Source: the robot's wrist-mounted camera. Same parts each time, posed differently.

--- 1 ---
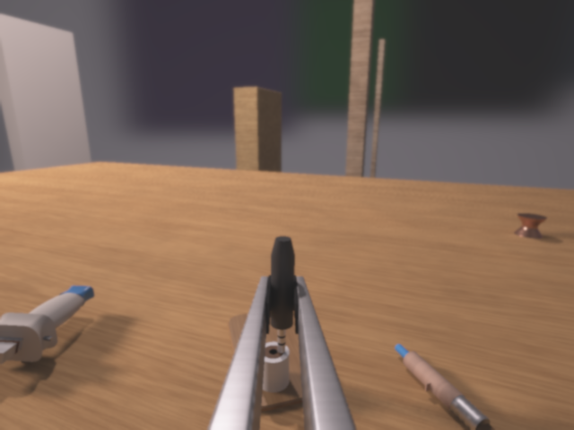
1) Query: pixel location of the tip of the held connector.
(281, 351)
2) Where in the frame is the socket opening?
(273, 351)
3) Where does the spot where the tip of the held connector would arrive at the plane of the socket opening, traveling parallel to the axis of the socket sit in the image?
(281, 351)

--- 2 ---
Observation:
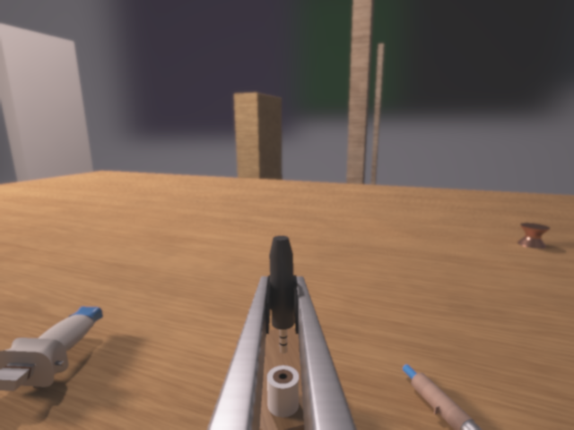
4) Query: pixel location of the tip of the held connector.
(283, 352)
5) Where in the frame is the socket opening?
(283, 376)
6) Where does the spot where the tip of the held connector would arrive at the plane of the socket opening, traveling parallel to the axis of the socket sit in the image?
(284, 375)

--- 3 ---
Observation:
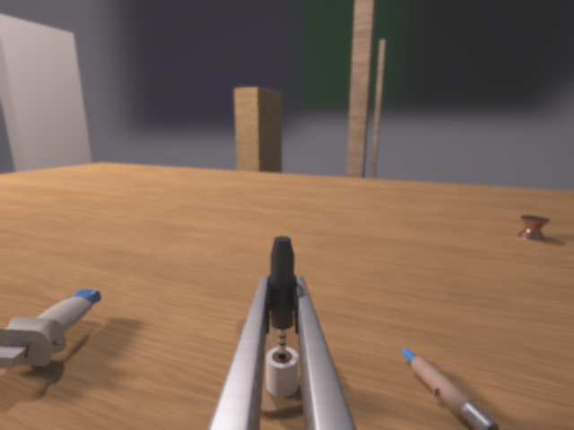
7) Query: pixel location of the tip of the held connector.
(282, 351)
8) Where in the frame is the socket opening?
(282, 356)
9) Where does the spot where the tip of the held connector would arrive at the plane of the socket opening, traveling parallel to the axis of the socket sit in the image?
(282, 356)

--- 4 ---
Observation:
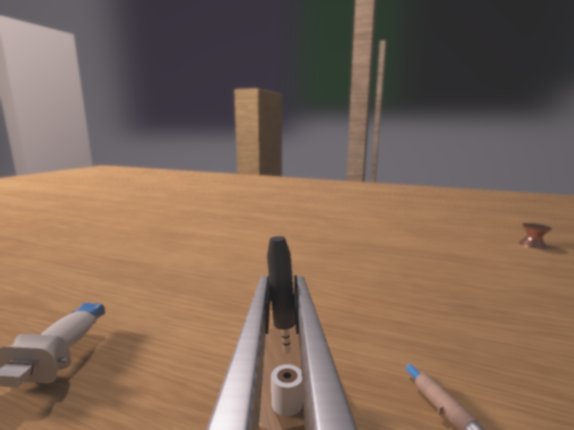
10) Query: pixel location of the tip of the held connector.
(287, 351)
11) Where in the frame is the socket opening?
(287, 375)
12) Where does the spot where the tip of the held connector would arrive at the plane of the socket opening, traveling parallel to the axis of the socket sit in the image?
(287, 373)

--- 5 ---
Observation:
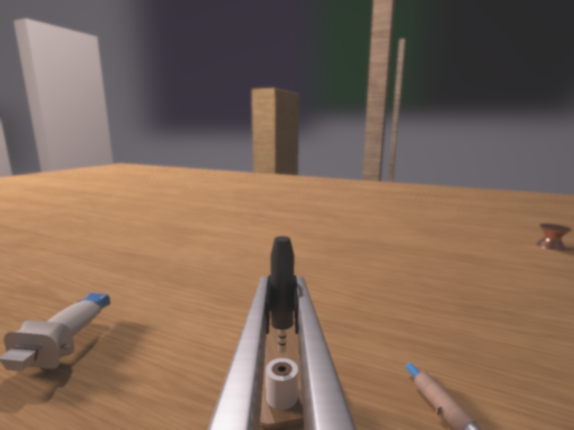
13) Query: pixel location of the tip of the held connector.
(282, 351)
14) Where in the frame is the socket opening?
(281, 368)
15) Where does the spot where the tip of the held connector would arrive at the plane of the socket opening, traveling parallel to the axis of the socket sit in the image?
(282, 366)

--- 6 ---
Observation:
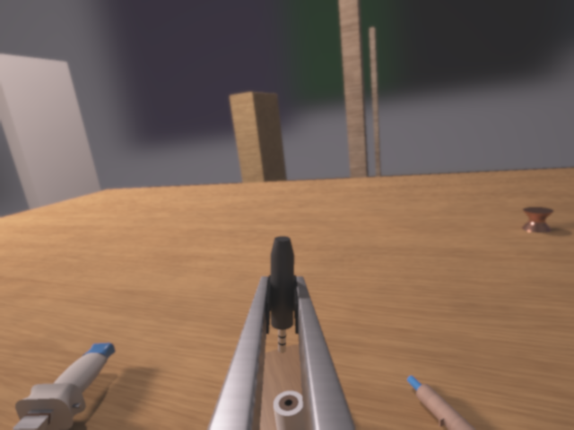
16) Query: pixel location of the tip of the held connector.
(282, 351)
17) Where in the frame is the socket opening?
(288, 402)
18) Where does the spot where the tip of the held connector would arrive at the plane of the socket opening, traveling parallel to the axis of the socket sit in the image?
(289, 400)
